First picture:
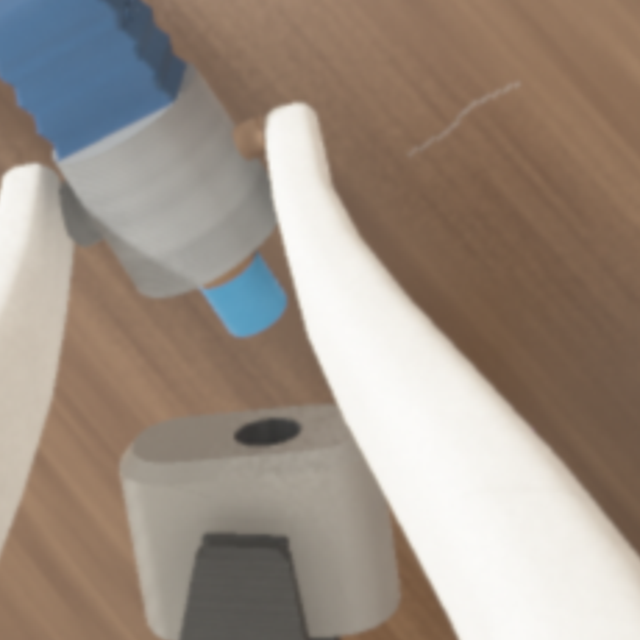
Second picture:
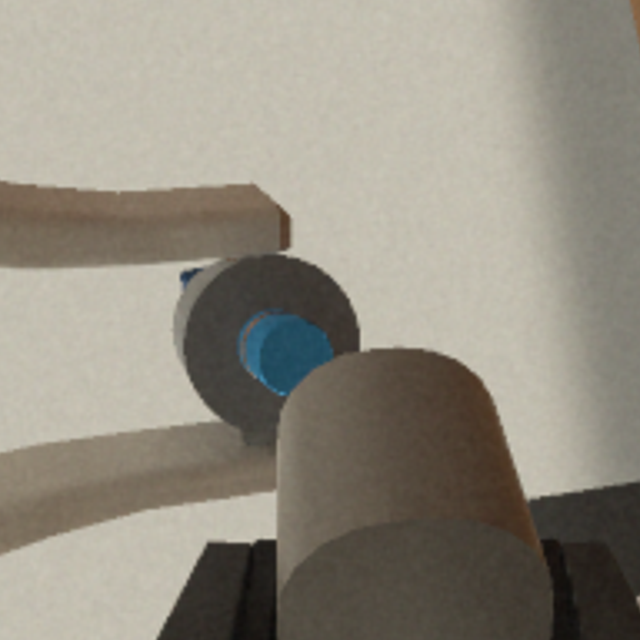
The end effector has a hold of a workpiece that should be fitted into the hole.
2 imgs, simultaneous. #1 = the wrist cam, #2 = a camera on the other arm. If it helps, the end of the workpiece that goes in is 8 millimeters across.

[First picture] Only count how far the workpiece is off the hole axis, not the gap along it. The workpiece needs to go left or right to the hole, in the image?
Left

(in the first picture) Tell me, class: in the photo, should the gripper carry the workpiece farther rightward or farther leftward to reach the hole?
It should carry it farther leftward.

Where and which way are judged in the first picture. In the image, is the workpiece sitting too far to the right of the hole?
Yes

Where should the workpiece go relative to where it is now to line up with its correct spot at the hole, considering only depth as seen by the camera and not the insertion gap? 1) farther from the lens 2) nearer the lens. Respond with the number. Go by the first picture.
1

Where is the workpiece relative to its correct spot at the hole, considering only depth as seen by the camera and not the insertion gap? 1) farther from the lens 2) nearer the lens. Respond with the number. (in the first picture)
2

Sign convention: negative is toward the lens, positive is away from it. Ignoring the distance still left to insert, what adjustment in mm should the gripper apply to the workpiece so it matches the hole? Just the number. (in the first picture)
7.6

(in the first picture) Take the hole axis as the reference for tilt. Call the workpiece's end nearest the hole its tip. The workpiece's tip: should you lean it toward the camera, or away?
toward

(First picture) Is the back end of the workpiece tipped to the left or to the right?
left
